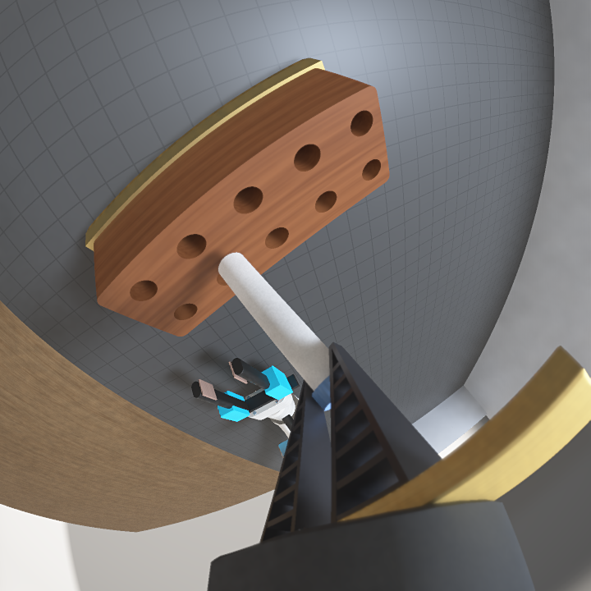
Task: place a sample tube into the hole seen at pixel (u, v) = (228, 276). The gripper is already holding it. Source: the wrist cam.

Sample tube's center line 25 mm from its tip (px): (254,292)
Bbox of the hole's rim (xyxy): [216, 266, 240, 285]
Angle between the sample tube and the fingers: 44 degrees
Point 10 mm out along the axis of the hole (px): (235,287)
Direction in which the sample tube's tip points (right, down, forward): [-0.61, -0.63, 0.49]
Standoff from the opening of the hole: 12.7 mm
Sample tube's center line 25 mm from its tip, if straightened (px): (249,297)
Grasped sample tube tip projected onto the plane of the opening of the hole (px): (222,249)
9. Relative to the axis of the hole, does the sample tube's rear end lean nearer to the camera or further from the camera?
Nearer
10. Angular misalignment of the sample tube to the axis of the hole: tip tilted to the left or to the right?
Left
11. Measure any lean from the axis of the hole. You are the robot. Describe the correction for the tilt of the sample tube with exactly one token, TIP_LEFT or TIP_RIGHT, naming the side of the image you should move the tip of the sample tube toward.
TIP_RIGHT
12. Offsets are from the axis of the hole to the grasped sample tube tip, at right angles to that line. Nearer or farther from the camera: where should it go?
farther
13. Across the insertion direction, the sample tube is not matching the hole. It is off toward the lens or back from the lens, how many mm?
Toward the lens, 24.0 mm.
